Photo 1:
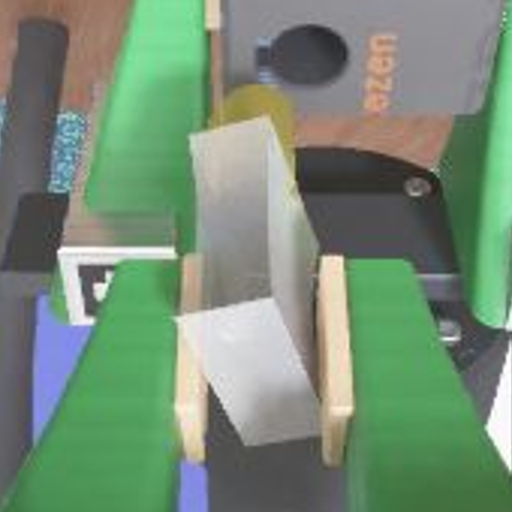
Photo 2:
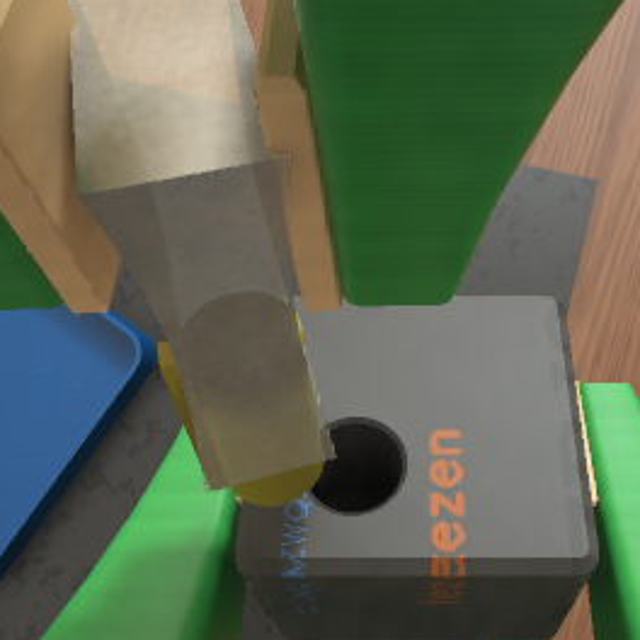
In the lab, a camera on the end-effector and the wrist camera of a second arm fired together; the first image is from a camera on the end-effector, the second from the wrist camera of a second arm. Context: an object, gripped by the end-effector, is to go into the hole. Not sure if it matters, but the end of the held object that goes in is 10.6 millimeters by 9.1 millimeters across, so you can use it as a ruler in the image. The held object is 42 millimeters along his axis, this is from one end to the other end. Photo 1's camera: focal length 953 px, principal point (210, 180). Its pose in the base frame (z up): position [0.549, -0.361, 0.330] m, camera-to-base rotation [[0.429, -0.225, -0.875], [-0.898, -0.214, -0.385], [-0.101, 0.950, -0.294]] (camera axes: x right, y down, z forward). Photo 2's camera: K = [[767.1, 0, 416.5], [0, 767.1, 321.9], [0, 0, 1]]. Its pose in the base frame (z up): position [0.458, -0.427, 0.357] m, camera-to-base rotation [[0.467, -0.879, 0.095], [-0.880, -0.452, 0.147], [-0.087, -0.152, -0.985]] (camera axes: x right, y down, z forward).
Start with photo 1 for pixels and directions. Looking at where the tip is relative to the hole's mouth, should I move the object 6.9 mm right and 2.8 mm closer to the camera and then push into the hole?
No. Swing the object's tail end 5.0° farther from the camera, pivoting on its tip. Twist it 17.6° clockwise, as seen from its tail end. Then make that move, and guide it straight in.
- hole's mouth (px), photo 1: (308, 59)
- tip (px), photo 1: (256, 111)
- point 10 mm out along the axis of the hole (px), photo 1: (311, 110)
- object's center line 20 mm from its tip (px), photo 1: (256, 219)
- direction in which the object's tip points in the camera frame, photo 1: [0.03, -0.65, 0.76]
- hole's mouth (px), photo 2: (353, 464)
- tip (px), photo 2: (275, 463)
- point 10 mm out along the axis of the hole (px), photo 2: (346, 417)
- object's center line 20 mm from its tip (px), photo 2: (237, 325)
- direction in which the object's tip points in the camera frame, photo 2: [0.00, 0.65, 0.76]
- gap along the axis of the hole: 6.8 mm
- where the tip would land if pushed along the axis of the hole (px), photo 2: (285, 492)
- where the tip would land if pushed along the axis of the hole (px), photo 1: (256, 77)
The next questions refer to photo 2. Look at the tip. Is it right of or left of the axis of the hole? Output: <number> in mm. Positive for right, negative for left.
-7.3
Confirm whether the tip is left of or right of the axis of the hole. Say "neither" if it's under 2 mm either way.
left
